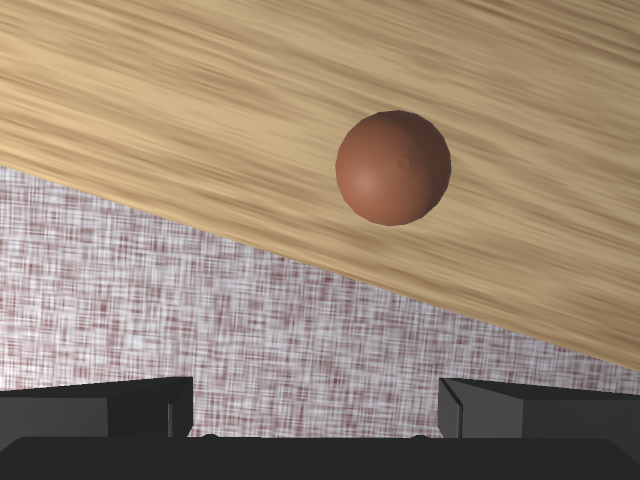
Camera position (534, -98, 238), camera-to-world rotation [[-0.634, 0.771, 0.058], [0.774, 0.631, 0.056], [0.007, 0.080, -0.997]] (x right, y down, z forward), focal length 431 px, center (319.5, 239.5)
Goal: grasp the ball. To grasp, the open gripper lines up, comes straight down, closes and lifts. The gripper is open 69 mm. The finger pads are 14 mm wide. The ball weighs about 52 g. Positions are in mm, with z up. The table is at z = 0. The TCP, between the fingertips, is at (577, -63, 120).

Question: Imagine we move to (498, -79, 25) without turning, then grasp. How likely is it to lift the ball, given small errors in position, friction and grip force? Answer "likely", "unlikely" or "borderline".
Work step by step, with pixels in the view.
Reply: Open fingertips: (322, 172) and (463, 173)
Their height above the table: 25 mm
Way in: clear.
The fingers overlap it by 30 mm from their tips.
Width at the pads: 54 mm
Once gripped, the pads press on it head-on.
Weight: about 52 g
Center of mass: (392, 169), 2 mm horizontally from the middle of where it's gripped
The pads can hold that.
Answer: likely

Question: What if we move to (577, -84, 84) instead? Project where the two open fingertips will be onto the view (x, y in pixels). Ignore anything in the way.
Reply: (177, 320) and (366, 321)

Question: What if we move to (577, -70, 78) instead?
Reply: (211, 340) and (393, 341)
